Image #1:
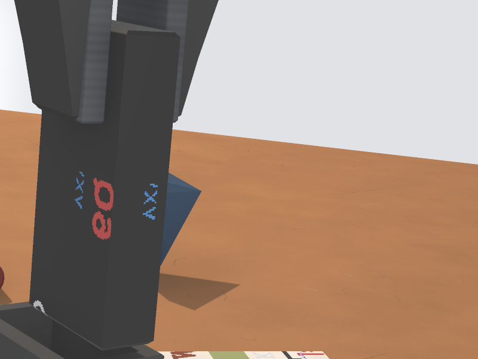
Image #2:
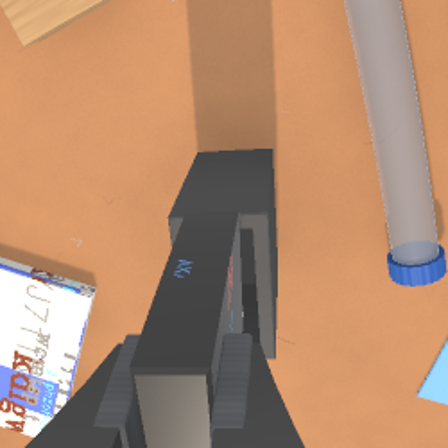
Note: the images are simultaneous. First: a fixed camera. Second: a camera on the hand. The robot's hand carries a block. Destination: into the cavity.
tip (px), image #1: (89, 325)
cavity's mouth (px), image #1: (62, 331)
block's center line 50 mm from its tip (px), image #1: (106, 99)
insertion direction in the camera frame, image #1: [-0.10, 0.98, 0.19]
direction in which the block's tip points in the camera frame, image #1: [-0.10, 0.98, 0.19]
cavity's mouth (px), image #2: (224, 292)
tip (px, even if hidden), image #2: (215, 269)
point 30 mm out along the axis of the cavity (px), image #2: (213, 356)
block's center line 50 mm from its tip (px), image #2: (190, 390)
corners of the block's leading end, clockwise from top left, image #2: (189, 214), (235, 213), (239, 320), (198, 320)
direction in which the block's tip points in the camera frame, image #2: [0.00, -0.59, 0.81]
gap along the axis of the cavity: 4.1 mm
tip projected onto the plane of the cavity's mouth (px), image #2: (217, 262)
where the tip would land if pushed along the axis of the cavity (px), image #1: (87, 342)
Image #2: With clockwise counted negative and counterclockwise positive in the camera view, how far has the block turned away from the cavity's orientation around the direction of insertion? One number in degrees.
-2°
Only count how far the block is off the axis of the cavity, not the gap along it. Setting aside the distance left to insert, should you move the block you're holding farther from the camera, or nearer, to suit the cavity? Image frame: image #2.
Farther
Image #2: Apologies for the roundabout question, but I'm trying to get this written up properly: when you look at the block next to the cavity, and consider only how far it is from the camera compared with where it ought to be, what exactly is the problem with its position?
It's too close to the camera
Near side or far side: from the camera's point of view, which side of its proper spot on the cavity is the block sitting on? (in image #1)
Near side
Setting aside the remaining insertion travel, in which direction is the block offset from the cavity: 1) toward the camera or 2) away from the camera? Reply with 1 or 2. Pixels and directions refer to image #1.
1
